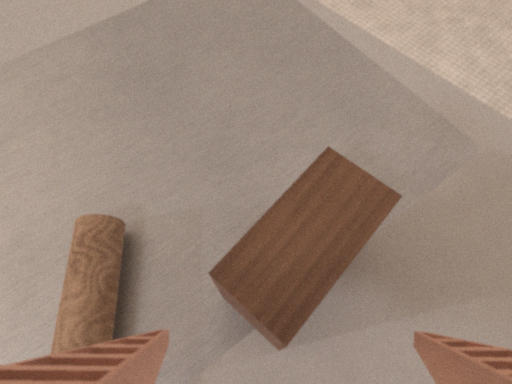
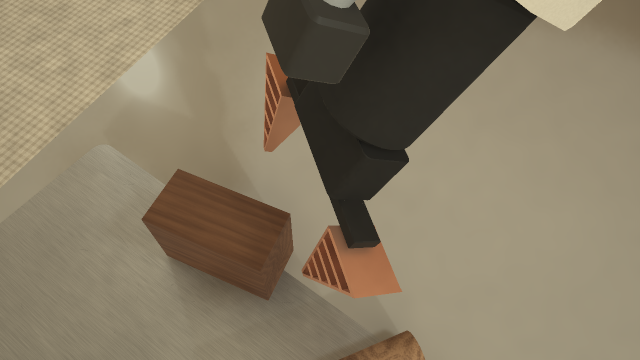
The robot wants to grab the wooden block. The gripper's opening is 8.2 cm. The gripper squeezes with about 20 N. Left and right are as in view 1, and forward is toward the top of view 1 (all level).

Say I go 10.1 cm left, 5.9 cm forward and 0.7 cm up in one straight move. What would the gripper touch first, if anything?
Nothing
